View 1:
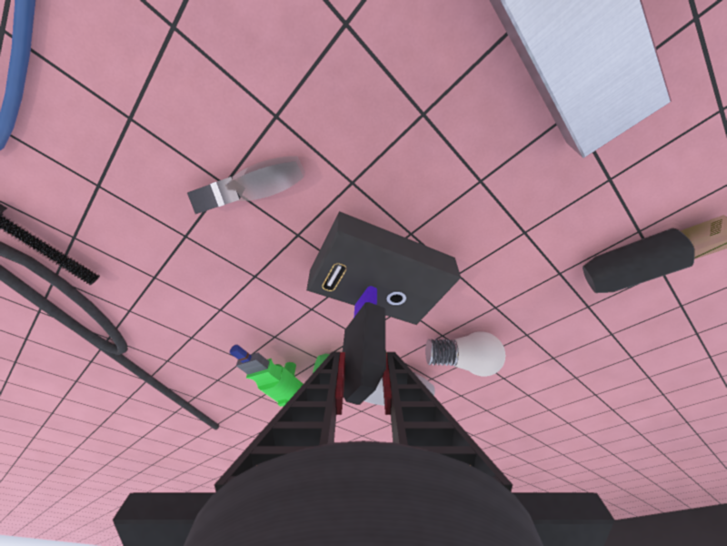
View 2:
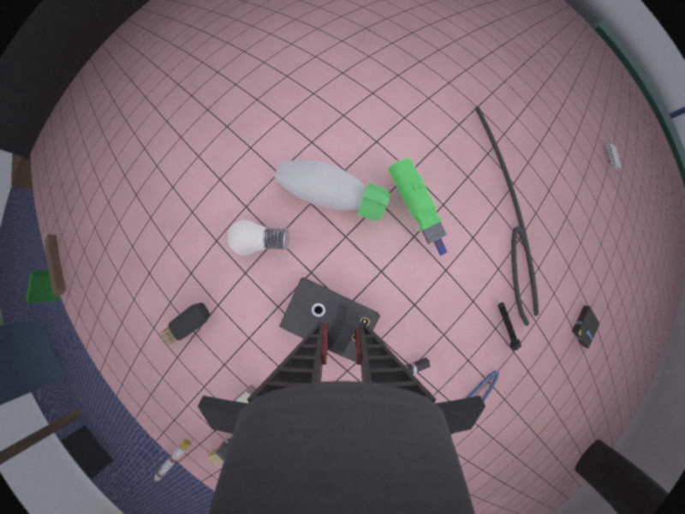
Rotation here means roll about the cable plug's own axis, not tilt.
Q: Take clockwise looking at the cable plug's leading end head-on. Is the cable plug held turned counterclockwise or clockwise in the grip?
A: counterclockwise
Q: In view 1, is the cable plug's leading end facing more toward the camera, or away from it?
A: away
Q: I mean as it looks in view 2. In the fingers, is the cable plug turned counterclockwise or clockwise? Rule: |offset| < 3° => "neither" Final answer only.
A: clockwise
